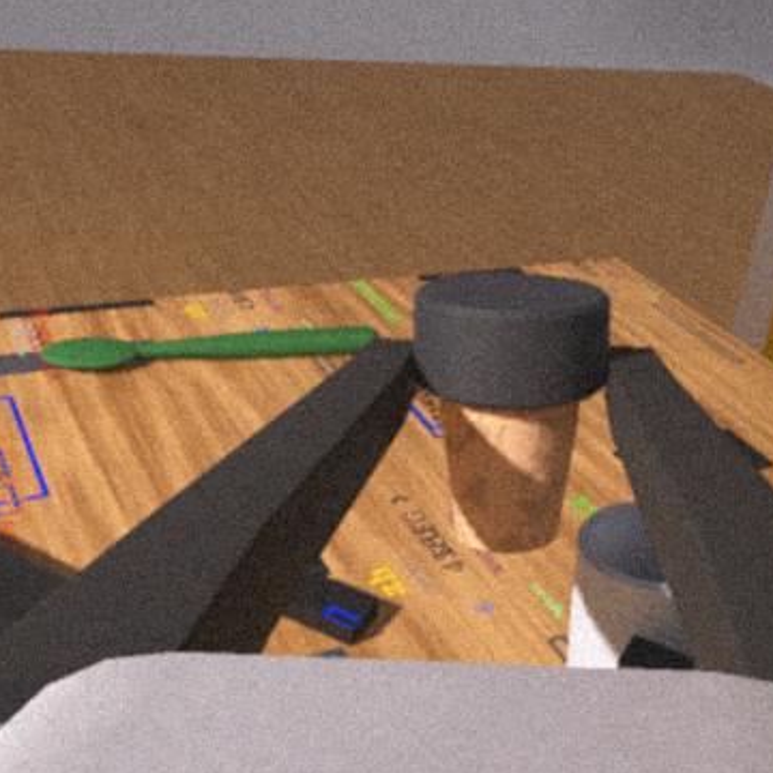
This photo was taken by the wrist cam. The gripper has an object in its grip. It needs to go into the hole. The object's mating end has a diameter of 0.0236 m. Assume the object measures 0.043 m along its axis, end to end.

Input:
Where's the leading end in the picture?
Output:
[506, 531]
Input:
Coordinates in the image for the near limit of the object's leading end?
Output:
[501, 553]
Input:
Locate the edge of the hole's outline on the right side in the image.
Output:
[721, 549]
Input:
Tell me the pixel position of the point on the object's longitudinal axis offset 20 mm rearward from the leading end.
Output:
[509, 422]
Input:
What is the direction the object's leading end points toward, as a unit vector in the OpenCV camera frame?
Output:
[-0.03, 0.98, 0.22]
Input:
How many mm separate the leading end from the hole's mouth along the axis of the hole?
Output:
6.2 mm
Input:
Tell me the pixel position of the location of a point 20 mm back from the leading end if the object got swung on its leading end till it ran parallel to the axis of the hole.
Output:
[512, 430]
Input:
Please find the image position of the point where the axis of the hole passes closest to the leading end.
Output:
[659, 514]
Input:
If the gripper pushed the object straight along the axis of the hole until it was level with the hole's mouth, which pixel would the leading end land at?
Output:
[505, 561]
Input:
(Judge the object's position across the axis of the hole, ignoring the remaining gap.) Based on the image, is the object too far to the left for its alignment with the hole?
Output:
Yes
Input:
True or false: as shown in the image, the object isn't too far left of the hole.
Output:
False
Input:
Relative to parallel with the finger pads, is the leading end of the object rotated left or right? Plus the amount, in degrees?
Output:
0°
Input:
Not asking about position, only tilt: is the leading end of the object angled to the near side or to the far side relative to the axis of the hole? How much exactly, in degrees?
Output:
9° to the near side
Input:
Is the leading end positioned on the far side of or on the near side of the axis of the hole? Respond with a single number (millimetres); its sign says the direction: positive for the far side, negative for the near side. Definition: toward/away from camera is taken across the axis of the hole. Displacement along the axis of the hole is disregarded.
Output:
-10.1
